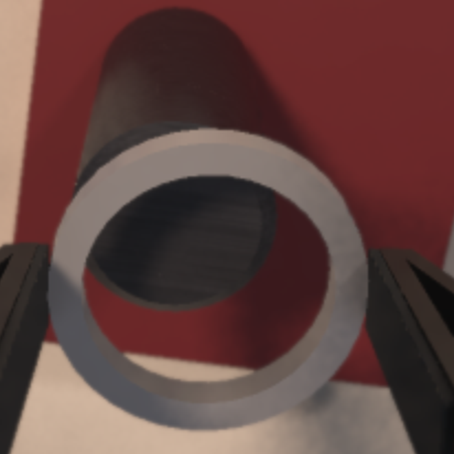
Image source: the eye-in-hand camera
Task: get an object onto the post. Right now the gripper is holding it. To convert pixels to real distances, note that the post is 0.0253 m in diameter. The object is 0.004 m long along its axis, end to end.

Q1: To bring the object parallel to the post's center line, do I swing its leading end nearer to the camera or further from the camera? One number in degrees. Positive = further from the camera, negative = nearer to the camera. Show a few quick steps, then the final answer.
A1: Leading end at [206, 273]
10 mm back along its center line: [211, 319]
If it were straight, that would be at [208, 318]
The difference has a component of 0.9 px further from the camera
At about 8.7 px/mm, that's 0.9 / 8.7 = 0.1 mm
Its rear end leans asin(0.1 / 10) = 1° that way, so its leading end points nearer to the camera
So: +1
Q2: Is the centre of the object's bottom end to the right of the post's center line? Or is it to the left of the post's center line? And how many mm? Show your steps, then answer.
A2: Leading end at [206, 273], post at [173, 225]
Gap along the axis ≈ 12.4 mm
Pushed straight on, it lands at [205, 226]
Its miss has a component of 31.8 px to the right
Scale that way ≈ 8.31 px/mm
Offset = 31.8 / 8.31 = 3.8 mm
So: right, 3.8 mm
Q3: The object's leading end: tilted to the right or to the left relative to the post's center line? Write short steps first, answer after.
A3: Leading end at [206, 273]
10 mm back along its center line: [211, 319]
If it were straight, that would be at [208, 318]
The difference has a component of 3.6 px to the right
At about 9.74 px/mm, that's 3.6 / 9.74 = 0.4 mm
Its rear end leans asin(0.4 / 10) = 2° that way, so its leading end points to the left
So: left
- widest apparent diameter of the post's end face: 176 px
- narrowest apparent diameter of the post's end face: 161 px
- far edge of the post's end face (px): [174, 304]
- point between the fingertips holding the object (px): [207, 285]
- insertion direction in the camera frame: [0.00, -0.29, 0.96]
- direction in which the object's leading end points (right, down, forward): [-0.03, -0.30, 0.95]
